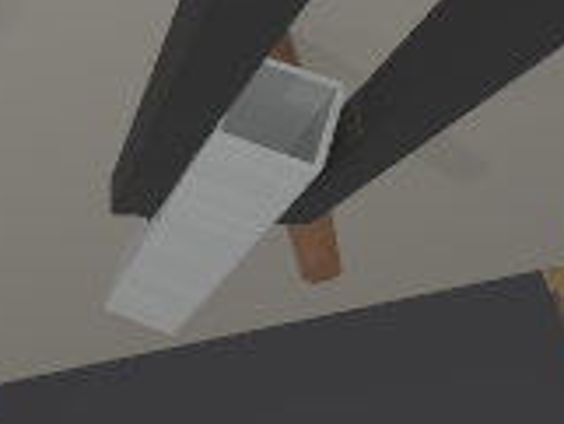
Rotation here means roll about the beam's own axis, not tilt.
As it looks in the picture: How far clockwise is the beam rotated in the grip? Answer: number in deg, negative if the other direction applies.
19.9
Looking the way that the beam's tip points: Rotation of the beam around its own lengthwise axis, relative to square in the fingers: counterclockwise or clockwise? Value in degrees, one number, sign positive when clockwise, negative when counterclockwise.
19.9
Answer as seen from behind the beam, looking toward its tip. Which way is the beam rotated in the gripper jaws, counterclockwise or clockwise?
Clockwise
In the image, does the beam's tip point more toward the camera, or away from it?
Away
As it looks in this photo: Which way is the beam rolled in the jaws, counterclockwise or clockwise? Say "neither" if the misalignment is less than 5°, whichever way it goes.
Clockwise
